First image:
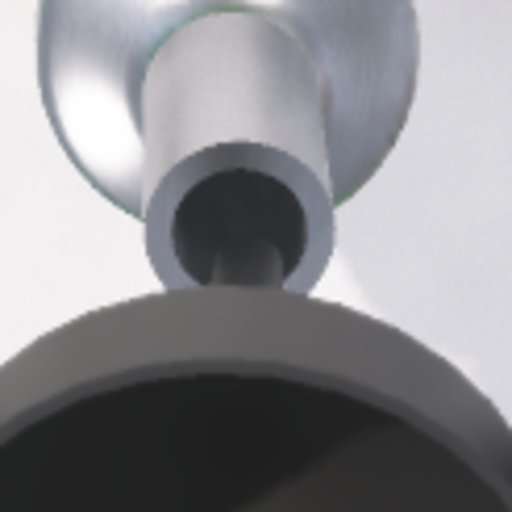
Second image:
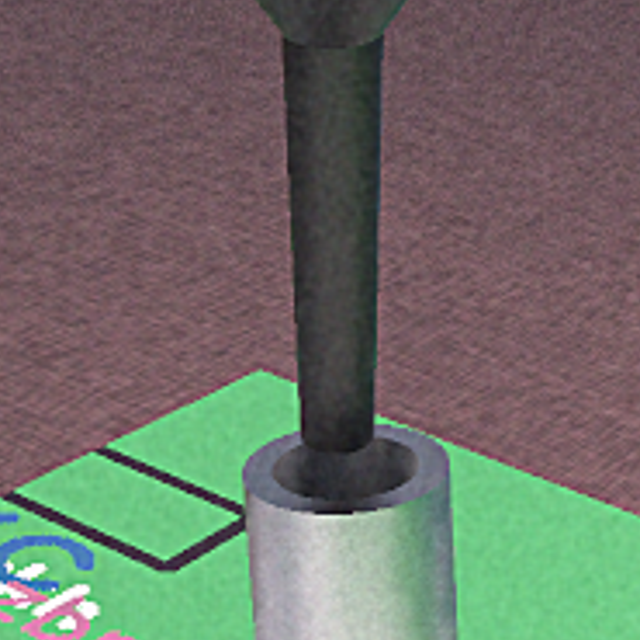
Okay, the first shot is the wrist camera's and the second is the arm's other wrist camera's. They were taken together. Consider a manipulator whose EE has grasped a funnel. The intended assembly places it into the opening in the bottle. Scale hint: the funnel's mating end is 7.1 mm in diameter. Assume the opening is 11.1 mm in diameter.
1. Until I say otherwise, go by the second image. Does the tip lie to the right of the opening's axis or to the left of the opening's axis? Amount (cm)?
0.05 cm left
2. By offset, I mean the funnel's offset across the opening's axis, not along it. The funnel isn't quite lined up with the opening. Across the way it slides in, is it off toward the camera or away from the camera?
away
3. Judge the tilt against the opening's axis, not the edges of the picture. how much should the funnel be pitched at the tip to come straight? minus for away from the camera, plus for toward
+9°
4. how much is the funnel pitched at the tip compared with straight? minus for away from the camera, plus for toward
-9°
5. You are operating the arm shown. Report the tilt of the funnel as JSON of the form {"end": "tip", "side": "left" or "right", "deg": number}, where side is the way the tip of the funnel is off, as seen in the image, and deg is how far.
{"end": "tip", "side": "left", "deg": 3}
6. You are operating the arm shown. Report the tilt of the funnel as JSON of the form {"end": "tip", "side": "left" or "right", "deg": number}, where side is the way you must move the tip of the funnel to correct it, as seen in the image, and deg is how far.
{"end": "tip", "side": "right", "deg": 3}
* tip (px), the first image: (248, 268)
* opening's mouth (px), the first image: (239, 233)
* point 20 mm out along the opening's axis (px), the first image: (248, 366)
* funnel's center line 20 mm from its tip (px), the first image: (243, 367)
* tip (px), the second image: (337, 433)
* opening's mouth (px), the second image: (345, 466)
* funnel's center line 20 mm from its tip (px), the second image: (334, 195)
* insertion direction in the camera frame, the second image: [0.05, 0.96, 0.28]
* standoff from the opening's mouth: 0.17 cm
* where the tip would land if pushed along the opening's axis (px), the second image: (338, 454)
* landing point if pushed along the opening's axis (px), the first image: (247, 258)
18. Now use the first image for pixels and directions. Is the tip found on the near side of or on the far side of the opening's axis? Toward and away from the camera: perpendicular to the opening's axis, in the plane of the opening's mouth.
far side
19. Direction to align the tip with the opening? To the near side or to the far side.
near side
